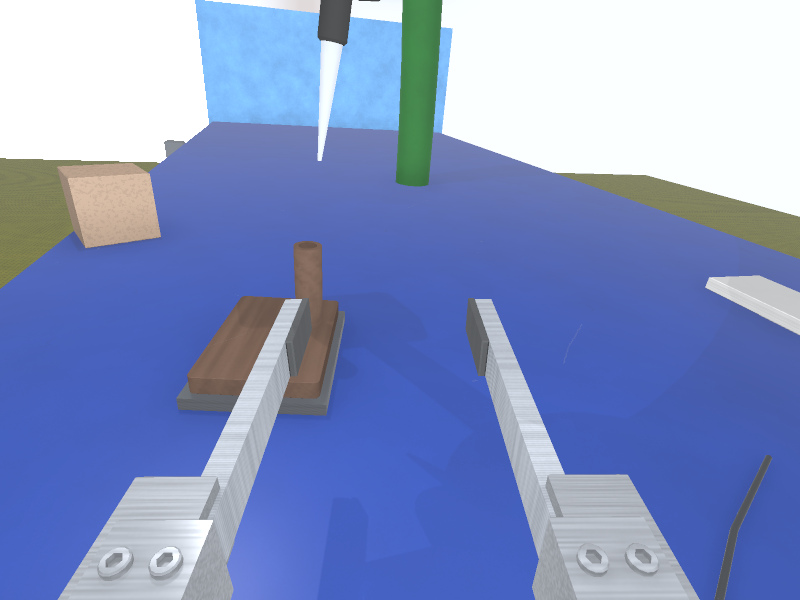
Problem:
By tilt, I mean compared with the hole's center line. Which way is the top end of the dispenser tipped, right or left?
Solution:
It's tipped right.

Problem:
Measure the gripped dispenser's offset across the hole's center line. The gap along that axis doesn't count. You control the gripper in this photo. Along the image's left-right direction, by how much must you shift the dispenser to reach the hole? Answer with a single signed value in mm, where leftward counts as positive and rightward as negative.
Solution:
+6.2 mm

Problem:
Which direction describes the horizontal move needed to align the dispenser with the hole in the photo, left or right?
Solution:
Left

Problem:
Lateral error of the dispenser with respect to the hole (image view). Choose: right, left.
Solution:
Right

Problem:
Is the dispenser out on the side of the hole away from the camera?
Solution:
No

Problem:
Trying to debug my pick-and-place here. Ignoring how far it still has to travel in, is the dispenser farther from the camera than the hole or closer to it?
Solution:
Closer

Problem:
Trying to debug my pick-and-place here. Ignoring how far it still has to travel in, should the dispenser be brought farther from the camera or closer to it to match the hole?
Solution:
Farther
